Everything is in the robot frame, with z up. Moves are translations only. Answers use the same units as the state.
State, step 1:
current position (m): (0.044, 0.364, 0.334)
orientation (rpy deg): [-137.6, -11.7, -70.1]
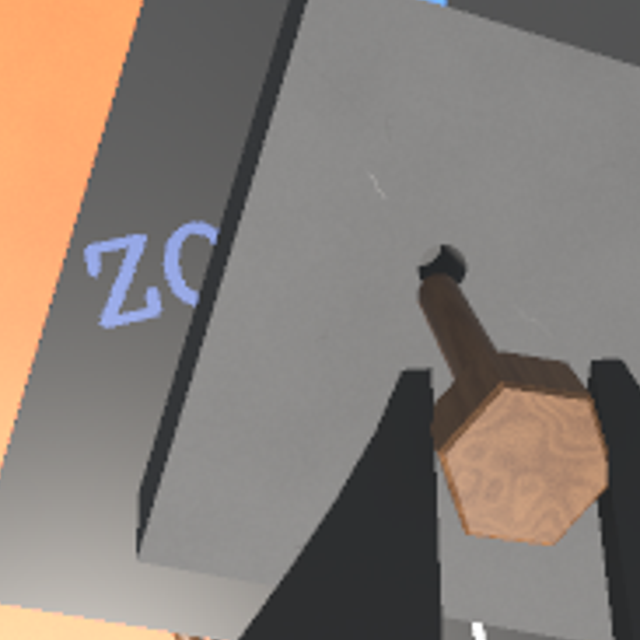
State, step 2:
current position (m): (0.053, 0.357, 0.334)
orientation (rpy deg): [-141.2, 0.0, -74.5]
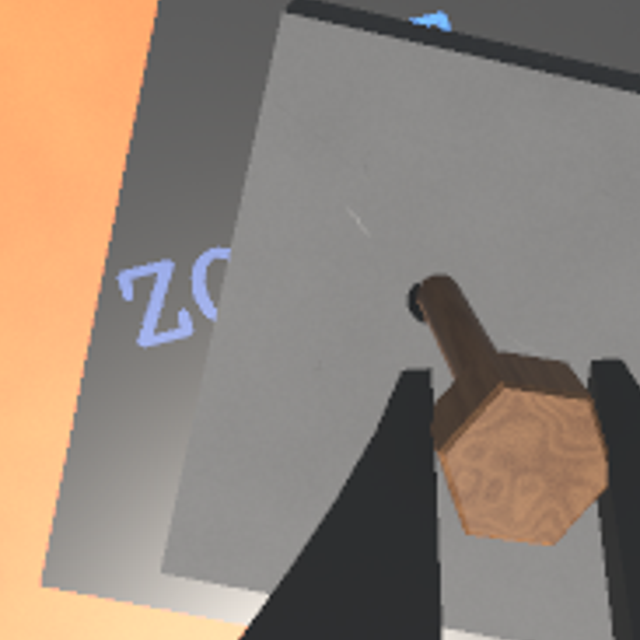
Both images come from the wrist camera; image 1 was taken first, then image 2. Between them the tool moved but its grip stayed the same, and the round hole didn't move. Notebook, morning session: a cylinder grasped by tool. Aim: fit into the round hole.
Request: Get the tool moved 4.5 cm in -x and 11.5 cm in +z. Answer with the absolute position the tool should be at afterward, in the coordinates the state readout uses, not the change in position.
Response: (0.008, 0.357, 0.449)

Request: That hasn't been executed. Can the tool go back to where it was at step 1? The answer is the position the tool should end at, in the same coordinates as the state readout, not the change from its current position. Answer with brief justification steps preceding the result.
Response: Now at (0.053, 0.357, 0.334)
Move by (-0.009, 0.007, 0.000)
x: 0.053 - 0.009 = 0.044
y: 0.357 + 0.007 = 0.364
z: 0.334 + 0.000 = 0.334
Final answer: (0.044, 0.364, 0.334)
